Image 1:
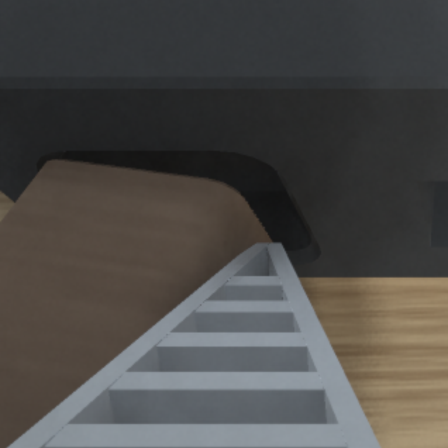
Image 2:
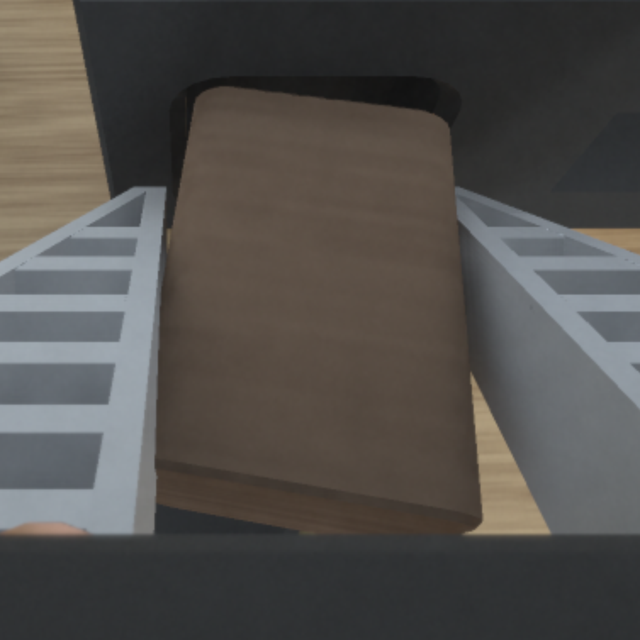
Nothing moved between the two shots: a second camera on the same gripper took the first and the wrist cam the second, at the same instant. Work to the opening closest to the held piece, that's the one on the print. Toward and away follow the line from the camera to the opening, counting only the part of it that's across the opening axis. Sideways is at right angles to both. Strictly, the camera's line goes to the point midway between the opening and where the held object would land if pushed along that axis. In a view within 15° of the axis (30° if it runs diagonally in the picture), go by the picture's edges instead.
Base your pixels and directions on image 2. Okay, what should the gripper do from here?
Swing the held piece's tail end 9 deg to the right, pivoting on its leading end. Move the held piece 3.0 mm further from the camera. Then slide it straight in.
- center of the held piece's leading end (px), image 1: [180, 220]
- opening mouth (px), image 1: [194, 216]
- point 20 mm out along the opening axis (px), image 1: [147, 343]
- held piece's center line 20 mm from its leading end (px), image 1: [107, 352]
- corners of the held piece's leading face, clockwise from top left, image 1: [41, 156], [233, 181], [292, 271], [140, 249]
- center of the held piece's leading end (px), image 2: [307, 159]
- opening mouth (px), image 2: [303, 155]
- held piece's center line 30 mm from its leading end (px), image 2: [292, 417]
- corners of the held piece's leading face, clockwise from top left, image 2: [201, 82], [451, 113], [393, 221], [198, 194]
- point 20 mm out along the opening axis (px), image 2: [321, 307]
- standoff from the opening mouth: 2.4 mm
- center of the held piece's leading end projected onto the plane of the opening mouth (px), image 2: [306, 143]
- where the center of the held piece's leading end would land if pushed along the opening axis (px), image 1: [185, 206]
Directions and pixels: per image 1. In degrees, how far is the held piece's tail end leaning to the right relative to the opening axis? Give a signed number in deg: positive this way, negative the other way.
-7
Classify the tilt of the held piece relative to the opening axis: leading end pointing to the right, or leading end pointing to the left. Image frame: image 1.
right
